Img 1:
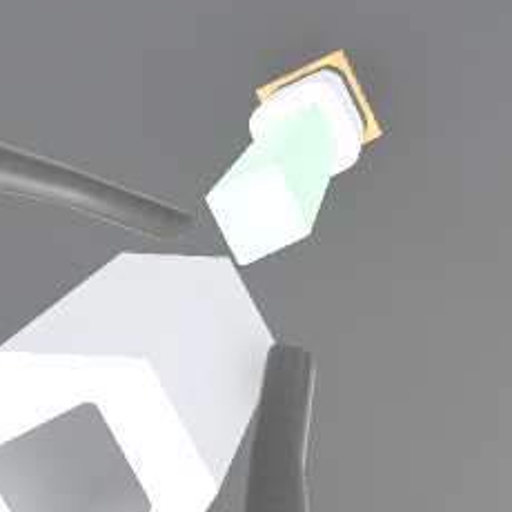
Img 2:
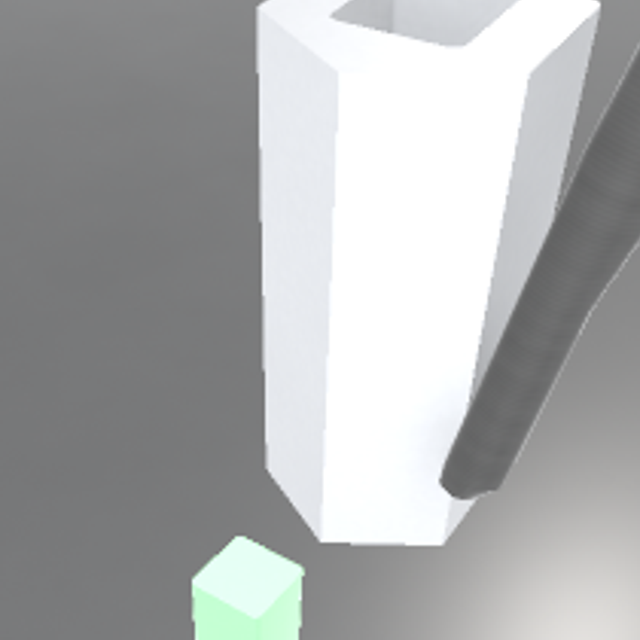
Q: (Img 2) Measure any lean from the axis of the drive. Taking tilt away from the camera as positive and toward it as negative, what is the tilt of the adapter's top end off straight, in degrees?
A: -1.9°

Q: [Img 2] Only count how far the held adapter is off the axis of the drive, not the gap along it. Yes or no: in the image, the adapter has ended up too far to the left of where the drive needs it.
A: No

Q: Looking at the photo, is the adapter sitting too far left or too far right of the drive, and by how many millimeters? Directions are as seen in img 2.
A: Too far right, 13.4 mm

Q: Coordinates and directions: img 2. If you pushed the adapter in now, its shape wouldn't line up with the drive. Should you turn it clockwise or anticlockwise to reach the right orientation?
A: Turn it clockwise.
